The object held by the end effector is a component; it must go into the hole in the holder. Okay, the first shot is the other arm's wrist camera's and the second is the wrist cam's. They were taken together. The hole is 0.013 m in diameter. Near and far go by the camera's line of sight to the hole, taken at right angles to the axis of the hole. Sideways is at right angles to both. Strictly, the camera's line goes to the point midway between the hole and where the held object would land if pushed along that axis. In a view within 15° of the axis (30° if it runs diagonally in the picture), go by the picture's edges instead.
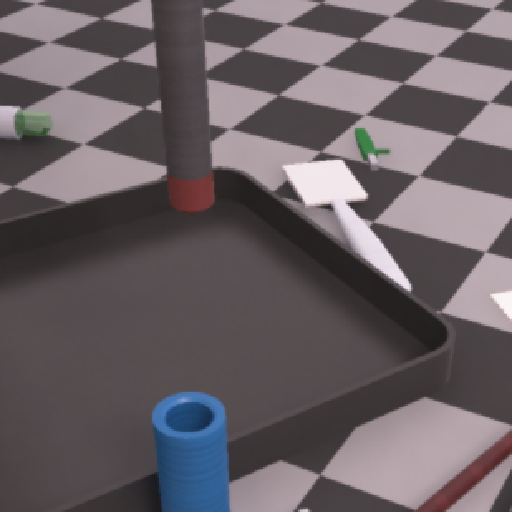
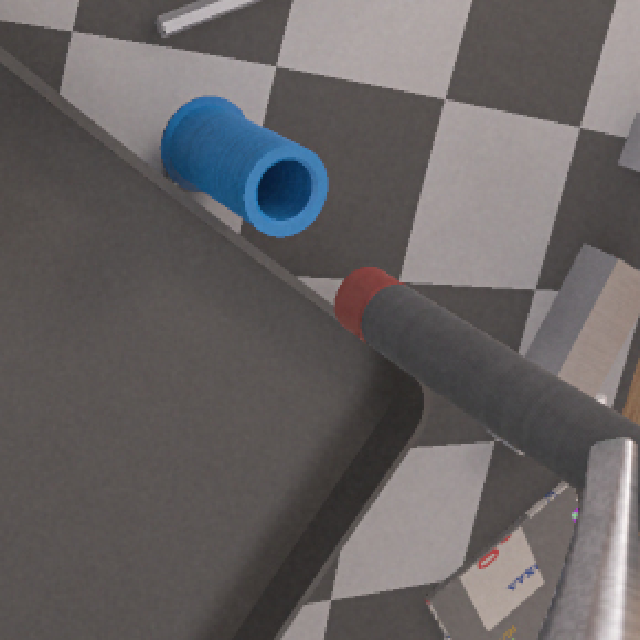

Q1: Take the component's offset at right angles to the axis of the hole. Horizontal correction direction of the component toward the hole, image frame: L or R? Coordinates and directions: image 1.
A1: L
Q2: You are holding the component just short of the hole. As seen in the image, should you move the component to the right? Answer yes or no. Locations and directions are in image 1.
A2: No
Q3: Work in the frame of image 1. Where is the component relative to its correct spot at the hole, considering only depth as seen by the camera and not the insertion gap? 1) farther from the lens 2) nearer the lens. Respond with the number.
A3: 1
